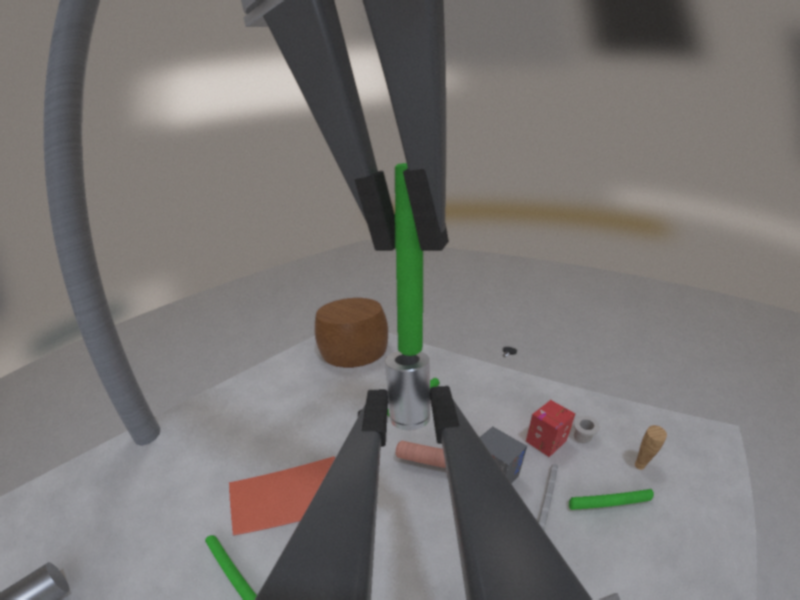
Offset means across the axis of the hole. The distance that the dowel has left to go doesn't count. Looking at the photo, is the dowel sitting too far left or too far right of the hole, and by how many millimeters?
Too far right, 2 mm
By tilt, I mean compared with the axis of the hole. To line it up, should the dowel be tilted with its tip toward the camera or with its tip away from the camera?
Tilt it 2° with its tip toward the camera.
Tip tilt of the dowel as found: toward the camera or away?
As found, the tip is tilted 2° away from the camera.
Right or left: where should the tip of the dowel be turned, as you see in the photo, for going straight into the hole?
right
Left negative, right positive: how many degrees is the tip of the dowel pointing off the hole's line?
-2°
